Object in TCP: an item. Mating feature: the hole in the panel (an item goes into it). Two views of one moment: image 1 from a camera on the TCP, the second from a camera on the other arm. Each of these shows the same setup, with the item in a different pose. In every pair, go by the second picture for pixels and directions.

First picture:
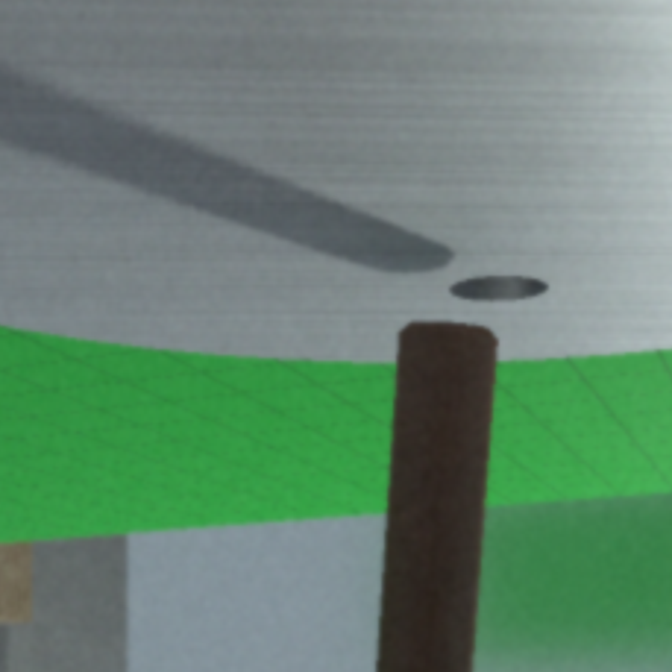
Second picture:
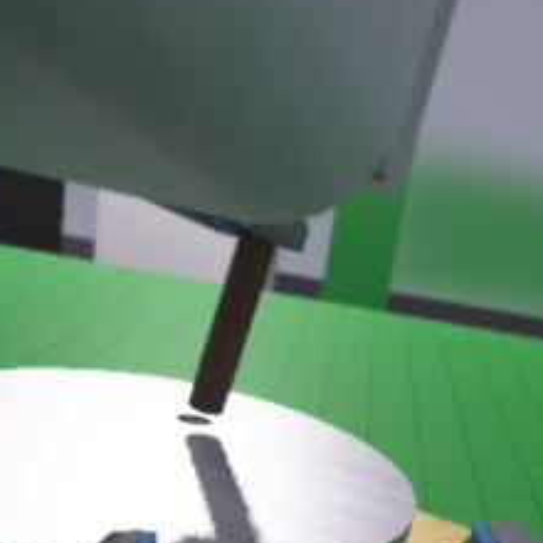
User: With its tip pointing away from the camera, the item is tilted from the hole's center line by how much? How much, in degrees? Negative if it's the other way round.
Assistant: -4
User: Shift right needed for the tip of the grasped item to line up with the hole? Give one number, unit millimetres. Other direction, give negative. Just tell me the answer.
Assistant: -2.0
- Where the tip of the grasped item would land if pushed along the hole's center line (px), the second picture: (201, 428)
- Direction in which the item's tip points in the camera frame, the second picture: [-0.32, 0.93, 0.17]

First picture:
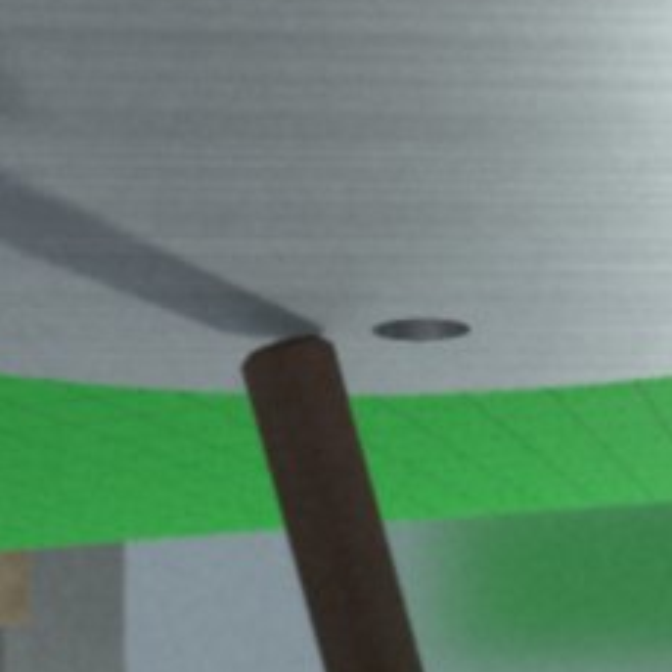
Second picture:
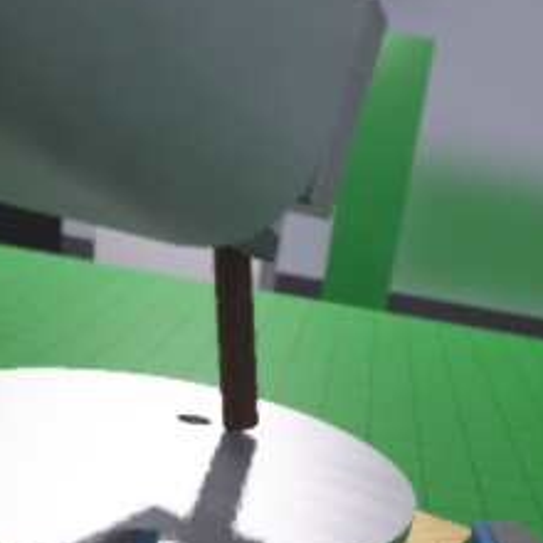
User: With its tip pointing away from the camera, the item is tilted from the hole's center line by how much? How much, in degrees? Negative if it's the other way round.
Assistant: -7
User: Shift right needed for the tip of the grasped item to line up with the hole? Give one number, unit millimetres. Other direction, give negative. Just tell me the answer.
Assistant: -11.0
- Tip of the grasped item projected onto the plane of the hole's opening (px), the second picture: (239, 433)
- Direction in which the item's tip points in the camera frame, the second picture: [0.03, 0.99, 0.16]

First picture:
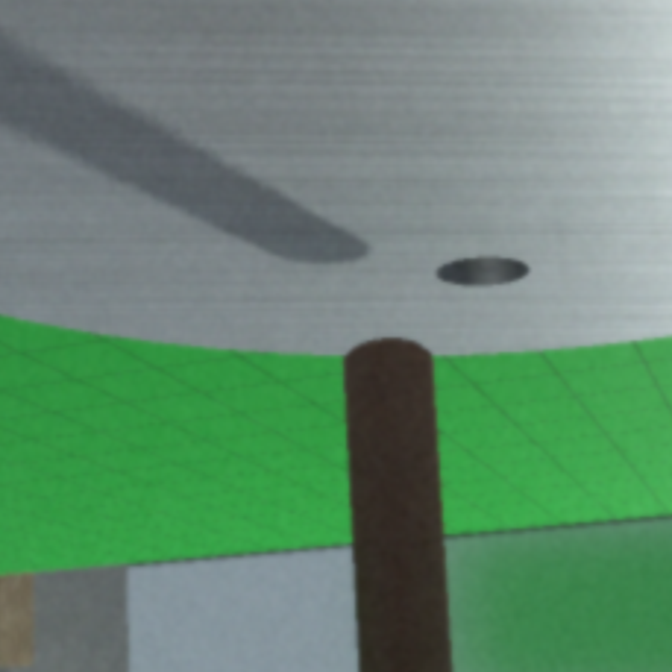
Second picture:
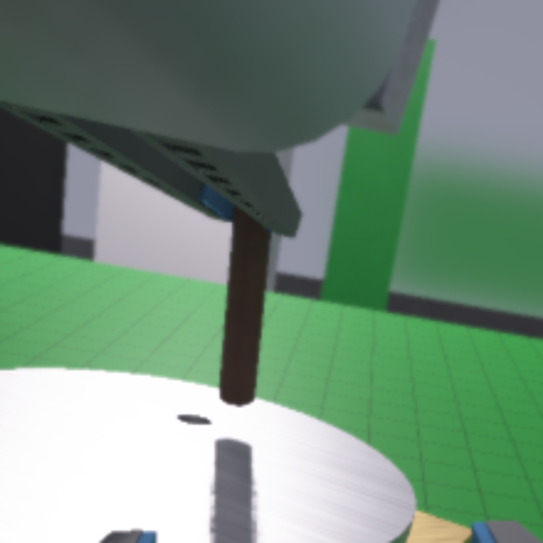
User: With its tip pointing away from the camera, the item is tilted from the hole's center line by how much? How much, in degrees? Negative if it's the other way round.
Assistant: +5
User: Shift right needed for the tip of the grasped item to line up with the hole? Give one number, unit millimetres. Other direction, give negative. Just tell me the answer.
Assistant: -8.9
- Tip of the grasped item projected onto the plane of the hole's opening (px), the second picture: (231, 428)
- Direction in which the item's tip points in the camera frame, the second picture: [-0.13, 0.93, 0.35]
